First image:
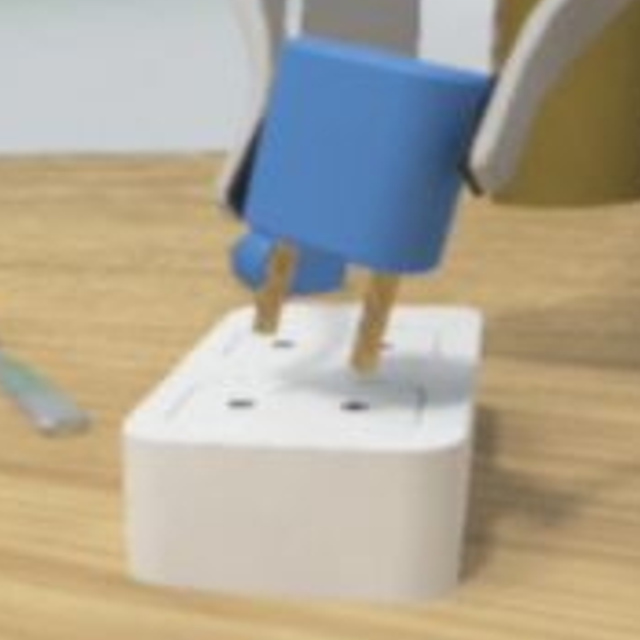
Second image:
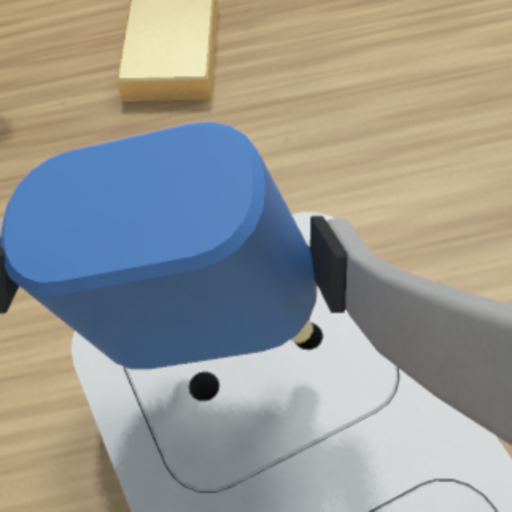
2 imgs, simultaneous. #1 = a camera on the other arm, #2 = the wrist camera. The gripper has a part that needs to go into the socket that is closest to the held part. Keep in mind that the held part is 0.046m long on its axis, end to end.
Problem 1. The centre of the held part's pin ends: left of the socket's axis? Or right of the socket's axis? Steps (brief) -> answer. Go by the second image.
Leading end at [239, 339], socket at [256, 360]
Gap along the axis ≈ 9.3 mm
Pushed straight in, it lands at [243, 365]
Its miss has a component of 13.2 px left
Scale that way ≈ 6.12 px/mm
Offset = 13.2 / 6.12 = 2.2 mm
=> left

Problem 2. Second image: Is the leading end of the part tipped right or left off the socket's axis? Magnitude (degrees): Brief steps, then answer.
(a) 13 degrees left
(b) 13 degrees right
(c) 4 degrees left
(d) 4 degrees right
Leading end at [239, 339]
30 mm back along its center line: [173, 260]
If it were straight, that would be at [221, 235]
The difference has a component of 51.2 px left
At about 7.75 px/mm, that's 51.2 / 7.75 = 6.6 mm
Its top leans asin(6.6 / 30) = 13° that way, so its leading end points right
=> b

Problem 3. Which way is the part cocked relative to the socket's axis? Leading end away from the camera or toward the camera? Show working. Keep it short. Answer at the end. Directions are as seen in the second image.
Leading end at [239, 339]
30 mm back along its center line: [173, 260]
If it were straight, that would be at [221, 235]
The difference has a component of 13.9 px toward the camera
At about 6.62 px/mm, that's 13.9 / 6.62 = 2.1 mm
Its top leans asin(2.1 / 30) = 4° that way, so its leading end points away from the camera
=> away

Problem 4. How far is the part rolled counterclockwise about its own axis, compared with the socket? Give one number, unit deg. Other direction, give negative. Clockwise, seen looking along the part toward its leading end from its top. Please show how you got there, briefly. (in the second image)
Across its leading end, its midline runs from [169, 350] to [312, 327]
Matched to the socket, that would run from [175, 378] to [303, 300]
So it's rolled about 23° clockwise
=> -23

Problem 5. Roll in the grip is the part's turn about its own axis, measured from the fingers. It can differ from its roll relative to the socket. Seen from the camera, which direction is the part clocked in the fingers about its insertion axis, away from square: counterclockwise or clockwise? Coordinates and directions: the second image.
counterclockwise

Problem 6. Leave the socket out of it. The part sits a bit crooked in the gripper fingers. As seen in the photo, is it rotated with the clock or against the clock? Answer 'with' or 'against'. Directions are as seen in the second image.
against
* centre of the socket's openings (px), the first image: [296, 405]
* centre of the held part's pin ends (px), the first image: [310, 351]
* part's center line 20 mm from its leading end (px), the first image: [341, 231]
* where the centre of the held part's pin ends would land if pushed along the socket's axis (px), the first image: [309, 406]
